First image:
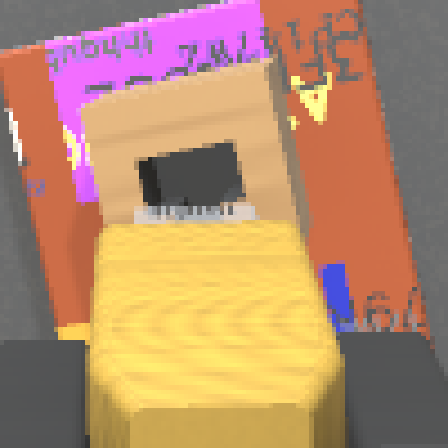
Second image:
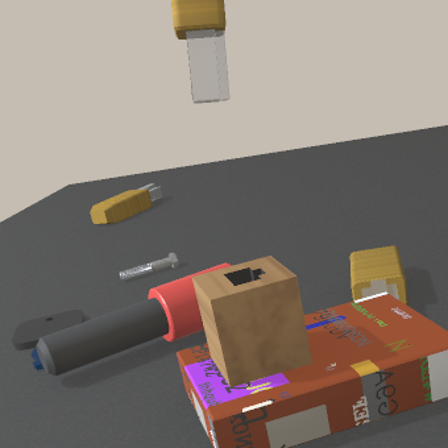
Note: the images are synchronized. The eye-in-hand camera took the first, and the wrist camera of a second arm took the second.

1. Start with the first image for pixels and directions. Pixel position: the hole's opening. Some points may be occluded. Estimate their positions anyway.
(190, 179)

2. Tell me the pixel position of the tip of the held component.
(194, 237)

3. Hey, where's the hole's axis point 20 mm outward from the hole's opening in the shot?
(171, 202)

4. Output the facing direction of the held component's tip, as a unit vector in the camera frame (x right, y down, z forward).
[0.02, -0.22, 0.98]

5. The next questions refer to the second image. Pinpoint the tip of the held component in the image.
(206, 101)

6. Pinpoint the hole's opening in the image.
(242, 276)

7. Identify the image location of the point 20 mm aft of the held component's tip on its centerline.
(198, 9)

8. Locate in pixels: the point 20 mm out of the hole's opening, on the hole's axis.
(226, 200)

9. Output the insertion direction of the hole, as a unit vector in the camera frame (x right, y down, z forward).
[0.19, 0.88, 0.44]

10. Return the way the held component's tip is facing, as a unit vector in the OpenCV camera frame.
[0.08, 0.95, 0.31]

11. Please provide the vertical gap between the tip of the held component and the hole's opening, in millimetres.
43 mm

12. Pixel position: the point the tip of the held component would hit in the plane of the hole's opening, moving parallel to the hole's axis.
(242, 270)

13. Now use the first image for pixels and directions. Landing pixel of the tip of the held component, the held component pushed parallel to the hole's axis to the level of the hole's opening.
(230, 181)

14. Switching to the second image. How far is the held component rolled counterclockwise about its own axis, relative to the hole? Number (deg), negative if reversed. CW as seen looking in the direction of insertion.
-11

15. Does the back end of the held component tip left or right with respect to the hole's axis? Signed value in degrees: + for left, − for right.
-7

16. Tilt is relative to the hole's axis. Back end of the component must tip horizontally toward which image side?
Left

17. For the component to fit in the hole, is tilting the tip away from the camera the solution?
Yes

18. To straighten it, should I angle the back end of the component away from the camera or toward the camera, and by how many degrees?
Toward the camera, 8 degrees

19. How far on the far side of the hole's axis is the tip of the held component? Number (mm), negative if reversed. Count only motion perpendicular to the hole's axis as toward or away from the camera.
5

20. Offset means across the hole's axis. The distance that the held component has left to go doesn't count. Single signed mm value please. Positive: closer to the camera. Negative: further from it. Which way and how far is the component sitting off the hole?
-5

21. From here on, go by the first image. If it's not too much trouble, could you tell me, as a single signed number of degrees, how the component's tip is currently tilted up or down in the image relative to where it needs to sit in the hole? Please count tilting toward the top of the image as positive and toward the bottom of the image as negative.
+7°

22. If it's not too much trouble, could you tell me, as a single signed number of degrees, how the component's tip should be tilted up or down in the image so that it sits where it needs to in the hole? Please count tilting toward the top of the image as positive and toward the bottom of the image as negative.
-7°
